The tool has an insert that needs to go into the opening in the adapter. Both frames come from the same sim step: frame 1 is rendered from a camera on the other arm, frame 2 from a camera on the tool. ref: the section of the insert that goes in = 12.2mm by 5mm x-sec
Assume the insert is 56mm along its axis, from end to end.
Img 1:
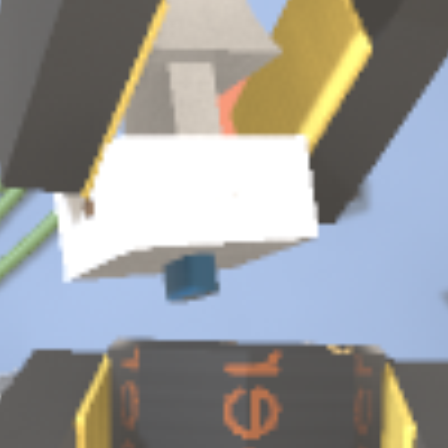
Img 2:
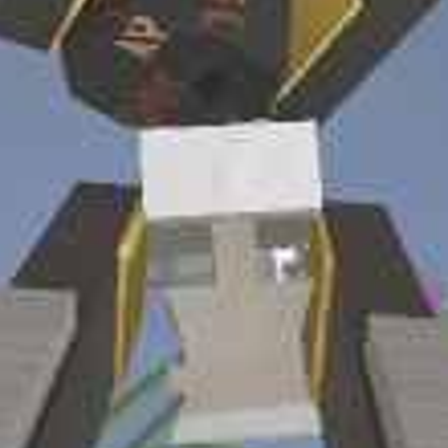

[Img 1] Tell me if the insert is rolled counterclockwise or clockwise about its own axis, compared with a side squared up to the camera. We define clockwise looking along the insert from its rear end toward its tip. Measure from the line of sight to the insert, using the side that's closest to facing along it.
Counterclockwise

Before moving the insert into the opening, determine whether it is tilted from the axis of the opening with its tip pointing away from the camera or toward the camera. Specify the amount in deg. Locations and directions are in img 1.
Toward, 3.1°

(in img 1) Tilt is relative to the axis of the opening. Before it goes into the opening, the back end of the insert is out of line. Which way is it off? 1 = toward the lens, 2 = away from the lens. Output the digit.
2

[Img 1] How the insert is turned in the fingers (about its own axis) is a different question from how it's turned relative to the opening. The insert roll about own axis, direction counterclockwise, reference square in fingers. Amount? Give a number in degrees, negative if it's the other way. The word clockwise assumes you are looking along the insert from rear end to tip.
-0.5

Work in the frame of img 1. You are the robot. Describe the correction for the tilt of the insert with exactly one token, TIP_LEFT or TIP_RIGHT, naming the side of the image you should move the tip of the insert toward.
TIP_LEFT

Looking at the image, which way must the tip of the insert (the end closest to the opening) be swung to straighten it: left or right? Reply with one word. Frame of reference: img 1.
left

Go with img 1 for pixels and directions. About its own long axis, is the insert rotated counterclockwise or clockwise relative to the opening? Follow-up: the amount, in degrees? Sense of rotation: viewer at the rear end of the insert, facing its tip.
Counterclockwise, 27.5°

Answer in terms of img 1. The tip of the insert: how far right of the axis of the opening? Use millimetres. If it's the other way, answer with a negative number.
-2.5
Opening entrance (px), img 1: (208,341)
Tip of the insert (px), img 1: (193,297)
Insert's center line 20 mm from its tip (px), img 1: (175,165)
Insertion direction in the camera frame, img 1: [-0.03, 1.00, 0.06]
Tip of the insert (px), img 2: (223,122)
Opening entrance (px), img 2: (212,86)
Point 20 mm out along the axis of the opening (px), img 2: (206,188)
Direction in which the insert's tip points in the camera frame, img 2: [-0.07, -0.97, 0.21]
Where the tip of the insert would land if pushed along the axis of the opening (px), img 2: (225,90)
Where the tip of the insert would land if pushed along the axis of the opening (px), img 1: (191,340)

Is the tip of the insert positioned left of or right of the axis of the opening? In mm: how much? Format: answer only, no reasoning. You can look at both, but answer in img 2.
Right, 2.3 mm
